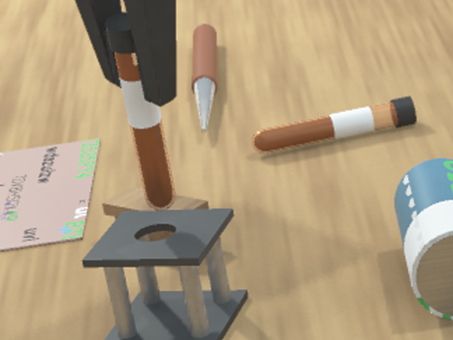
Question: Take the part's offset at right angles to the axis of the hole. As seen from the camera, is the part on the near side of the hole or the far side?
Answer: far
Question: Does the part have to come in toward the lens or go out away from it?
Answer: in
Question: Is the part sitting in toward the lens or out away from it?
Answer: out
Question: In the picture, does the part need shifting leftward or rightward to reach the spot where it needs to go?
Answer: It needs shifting leftward.
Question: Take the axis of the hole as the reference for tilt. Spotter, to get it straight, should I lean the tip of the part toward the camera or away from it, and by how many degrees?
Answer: Toward the camera, 12°
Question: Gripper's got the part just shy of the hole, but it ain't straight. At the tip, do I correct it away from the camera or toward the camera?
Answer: Toward
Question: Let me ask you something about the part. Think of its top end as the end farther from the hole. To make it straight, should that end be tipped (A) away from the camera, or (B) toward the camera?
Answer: A
